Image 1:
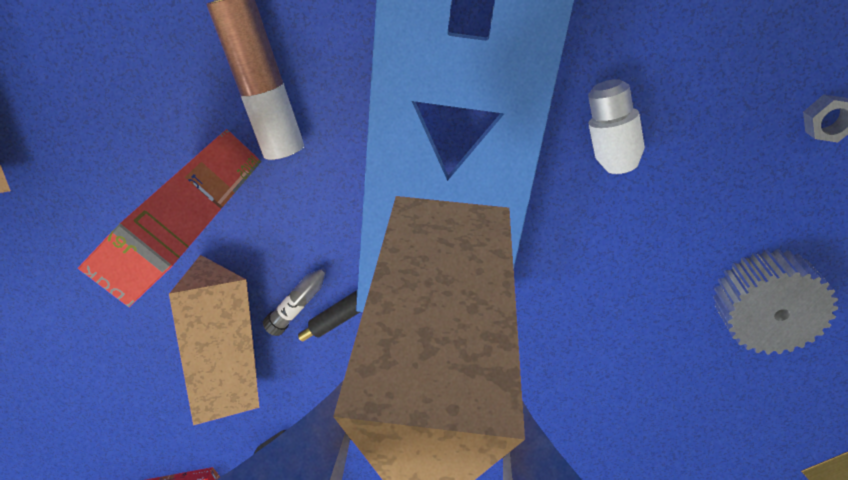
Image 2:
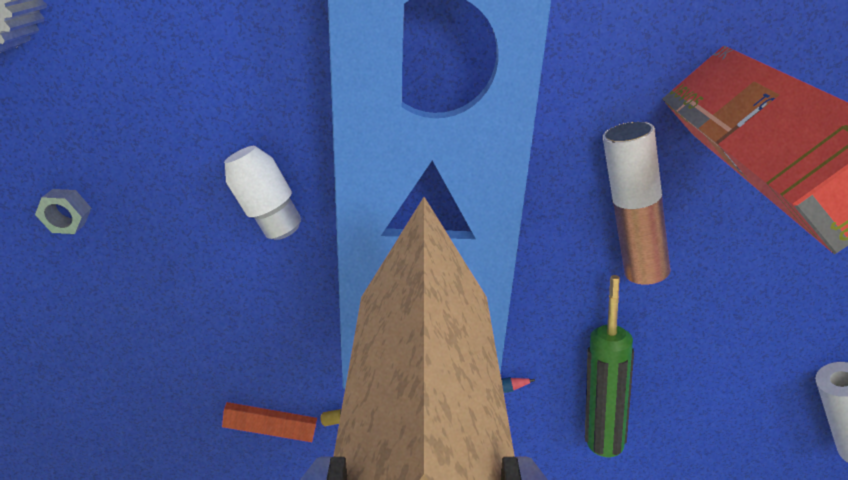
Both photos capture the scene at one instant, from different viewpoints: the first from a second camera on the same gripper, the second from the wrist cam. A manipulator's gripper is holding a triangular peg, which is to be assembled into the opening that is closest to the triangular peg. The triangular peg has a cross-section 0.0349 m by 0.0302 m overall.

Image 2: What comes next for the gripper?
Tilt the triangular peg's rear end 2° away from the camera, pivoting on its tip. Roll it 2° clockwise, as seen from its rear end. Move the triangular peg 1.9 mm right and 12.1 mm away from the camera. Then push it straight in.

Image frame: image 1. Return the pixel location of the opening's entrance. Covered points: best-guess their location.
[454, 133]

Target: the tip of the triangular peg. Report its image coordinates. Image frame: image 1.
[449, 229]

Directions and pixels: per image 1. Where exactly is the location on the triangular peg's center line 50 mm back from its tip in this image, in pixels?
[438, 335]

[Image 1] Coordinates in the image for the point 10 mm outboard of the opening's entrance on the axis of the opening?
[453, 142]

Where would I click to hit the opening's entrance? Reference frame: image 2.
[429, 213]

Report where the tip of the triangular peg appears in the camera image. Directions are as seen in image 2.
[423, 265]

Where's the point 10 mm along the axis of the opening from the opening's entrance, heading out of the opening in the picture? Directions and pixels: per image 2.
[429, 226]

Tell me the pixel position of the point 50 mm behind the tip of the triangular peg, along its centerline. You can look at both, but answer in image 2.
[423, 393]

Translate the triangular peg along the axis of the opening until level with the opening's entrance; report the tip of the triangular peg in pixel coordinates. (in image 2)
[424, 182]

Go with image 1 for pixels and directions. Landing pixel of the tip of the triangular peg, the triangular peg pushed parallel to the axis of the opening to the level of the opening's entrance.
[456, 162]

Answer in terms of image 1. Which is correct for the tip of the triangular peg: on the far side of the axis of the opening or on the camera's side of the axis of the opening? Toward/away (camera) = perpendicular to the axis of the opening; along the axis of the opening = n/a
Far side

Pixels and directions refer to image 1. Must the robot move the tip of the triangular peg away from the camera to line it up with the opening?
No
